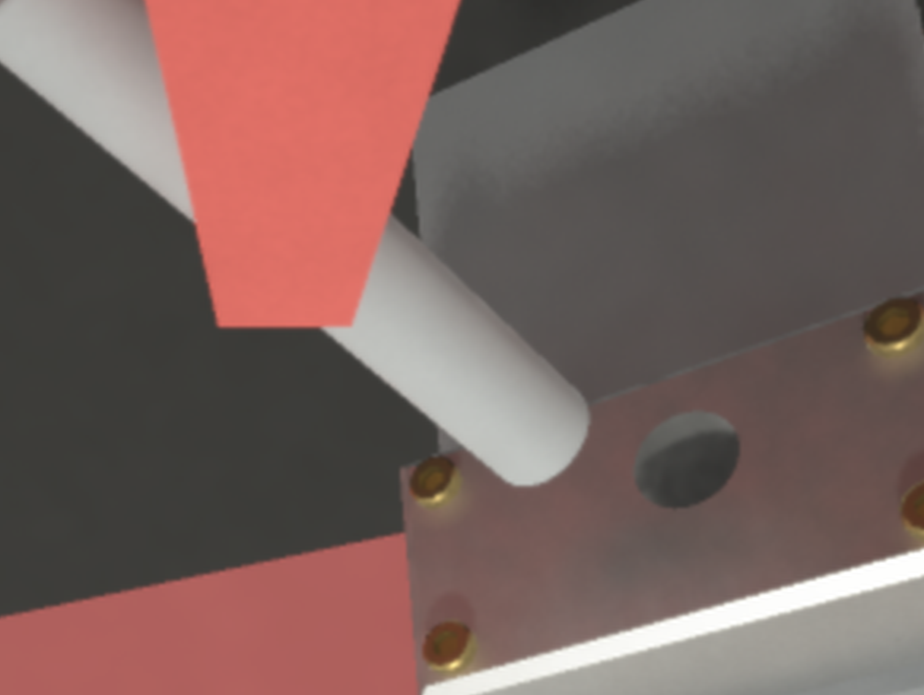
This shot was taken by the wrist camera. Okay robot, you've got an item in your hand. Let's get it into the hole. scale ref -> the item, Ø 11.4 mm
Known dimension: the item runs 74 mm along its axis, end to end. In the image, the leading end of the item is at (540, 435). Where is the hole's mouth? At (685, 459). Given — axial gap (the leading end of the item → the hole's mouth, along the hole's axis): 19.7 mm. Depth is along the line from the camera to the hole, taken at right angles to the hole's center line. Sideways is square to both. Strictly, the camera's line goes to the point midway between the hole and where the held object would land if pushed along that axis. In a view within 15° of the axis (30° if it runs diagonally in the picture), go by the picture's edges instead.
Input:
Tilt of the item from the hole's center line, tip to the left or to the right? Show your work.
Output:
Tip at (540, 435)
50 mm back along its center line: (221, 153)
If it were straight, that would be at (312, 130)
The difference has a component of 90.9 px to the left
At about 12.76 px/mm, that's 90.9 / 12.76 = 7.1 mm
Its tail end leans asin(7.1 / 50) = 8° that way, so its tip points to the right
Final answer: Right
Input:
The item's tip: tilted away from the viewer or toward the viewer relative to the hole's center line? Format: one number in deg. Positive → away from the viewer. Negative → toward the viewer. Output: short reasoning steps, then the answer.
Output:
Tip at (540, 435)
50 mm back along its center line: (221, 153)
If it were straight, that would be at (312, 130)
The difference has a component of 49.5 px away from the viewer
At about 8.43 px/mm, that's 49.5 / 8.43 = 5.9 mm
Its tail end leans asin(5.9 / 50) = 7° that way, so its tip points toward the viewer
Final answer: -7
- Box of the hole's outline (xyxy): [633, 411, 739, 508]
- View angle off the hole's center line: 34°
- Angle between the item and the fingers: 41°
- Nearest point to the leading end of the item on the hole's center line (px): (629, 368)
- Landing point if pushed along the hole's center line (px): (603, 519)
